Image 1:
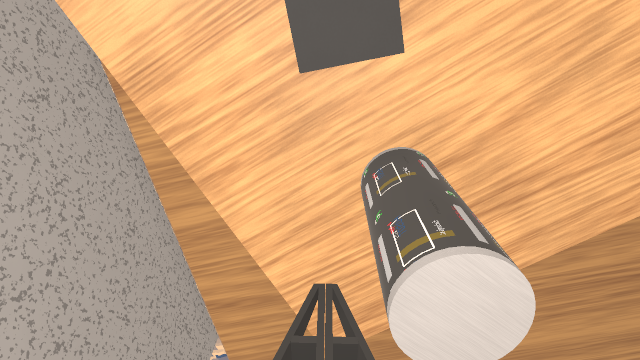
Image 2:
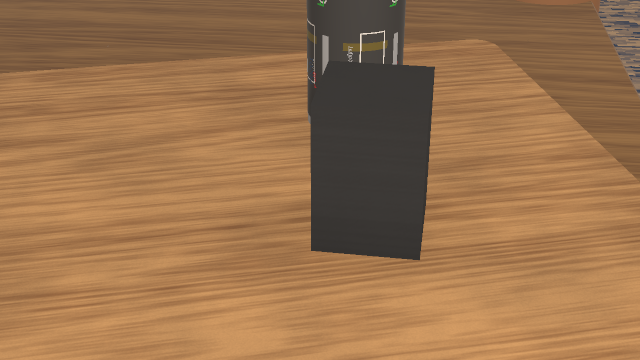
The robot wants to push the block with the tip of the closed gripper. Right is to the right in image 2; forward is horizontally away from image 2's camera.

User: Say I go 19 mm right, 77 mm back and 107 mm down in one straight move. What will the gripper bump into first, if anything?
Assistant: Nothing
